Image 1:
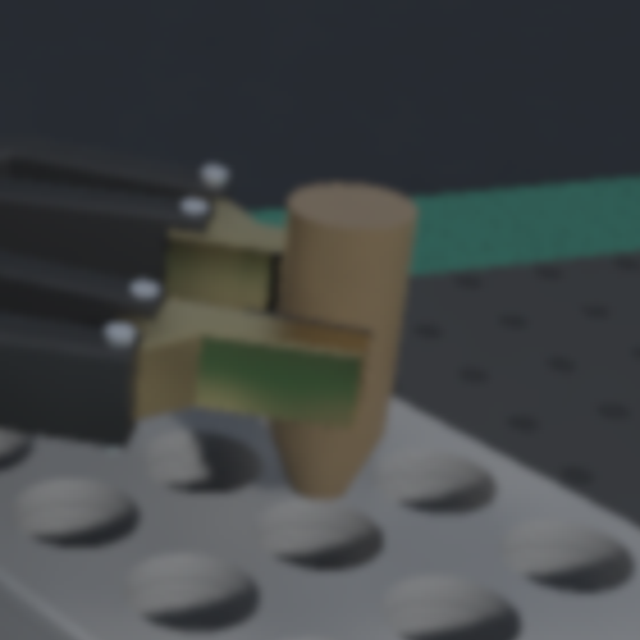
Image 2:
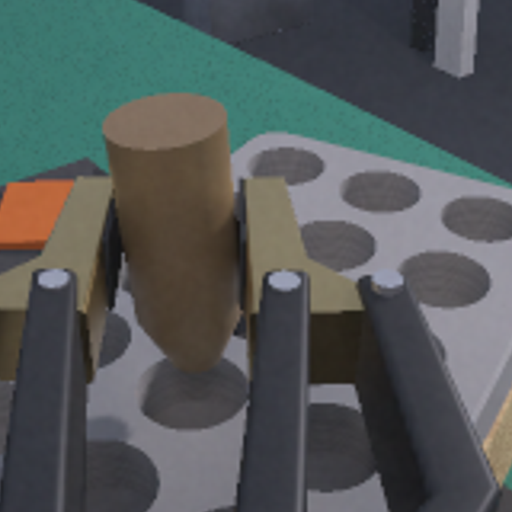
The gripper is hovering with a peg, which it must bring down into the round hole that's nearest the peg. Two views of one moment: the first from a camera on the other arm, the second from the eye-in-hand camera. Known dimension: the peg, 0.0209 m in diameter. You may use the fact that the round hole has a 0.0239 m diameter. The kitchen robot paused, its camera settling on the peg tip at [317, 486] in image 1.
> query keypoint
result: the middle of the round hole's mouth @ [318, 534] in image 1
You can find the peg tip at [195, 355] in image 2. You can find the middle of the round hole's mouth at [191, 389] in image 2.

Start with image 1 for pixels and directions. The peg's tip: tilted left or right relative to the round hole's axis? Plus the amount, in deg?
0°
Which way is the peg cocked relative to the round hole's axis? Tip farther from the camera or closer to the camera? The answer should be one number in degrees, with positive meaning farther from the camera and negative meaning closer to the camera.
-3
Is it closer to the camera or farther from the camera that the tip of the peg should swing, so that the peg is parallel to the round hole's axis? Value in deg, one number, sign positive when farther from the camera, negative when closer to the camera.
+3
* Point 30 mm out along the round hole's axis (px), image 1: [338, 388]
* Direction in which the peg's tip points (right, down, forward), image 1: [-0.03, 0.86, 0.51]
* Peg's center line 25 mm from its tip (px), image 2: [182, 254]
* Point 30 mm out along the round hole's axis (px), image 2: [182, 274]
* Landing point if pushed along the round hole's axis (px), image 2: [198, 393]
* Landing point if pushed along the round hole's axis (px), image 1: [311, 537]
